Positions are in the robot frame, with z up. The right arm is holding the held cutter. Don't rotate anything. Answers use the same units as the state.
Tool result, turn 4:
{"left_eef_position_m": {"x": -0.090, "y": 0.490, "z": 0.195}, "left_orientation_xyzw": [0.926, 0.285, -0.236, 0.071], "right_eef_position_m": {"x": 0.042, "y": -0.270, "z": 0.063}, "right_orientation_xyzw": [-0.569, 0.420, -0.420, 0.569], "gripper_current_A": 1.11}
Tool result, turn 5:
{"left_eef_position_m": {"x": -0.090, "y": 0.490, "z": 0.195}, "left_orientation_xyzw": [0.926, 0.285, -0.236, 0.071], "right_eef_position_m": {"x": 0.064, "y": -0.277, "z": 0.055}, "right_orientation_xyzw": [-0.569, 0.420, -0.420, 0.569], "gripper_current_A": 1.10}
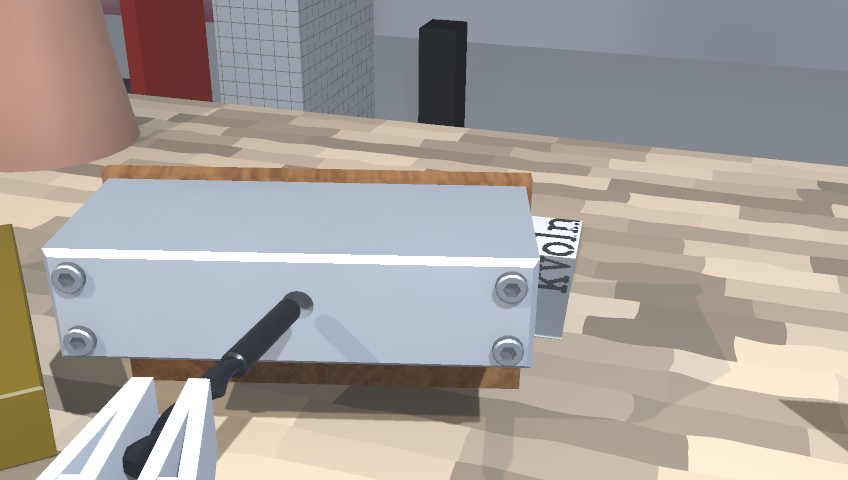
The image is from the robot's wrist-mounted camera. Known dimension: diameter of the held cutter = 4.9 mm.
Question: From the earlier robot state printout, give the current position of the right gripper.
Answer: {"x": 0.064, "y": -0.277, "z": 0.055}

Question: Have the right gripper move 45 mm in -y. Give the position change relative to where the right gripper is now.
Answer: {"x": 0.000, "y": -0.045, "z": 0.000}

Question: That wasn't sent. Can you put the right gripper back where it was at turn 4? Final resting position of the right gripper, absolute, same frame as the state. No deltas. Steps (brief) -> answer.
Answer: Now at {"x": 0.064, "y": -0.277, "z": 0.055}
Move by {"x": -0.022, "y": 0.007, "z": 0.008}
x: 0.064 - 0.022 = 0.042
y: -0.277 + 0.007 = -0.270
z: 0.055 + 0.008 = 0.063
Answer: {"x": 0.042, "y": -0.270, "z": 0.063}
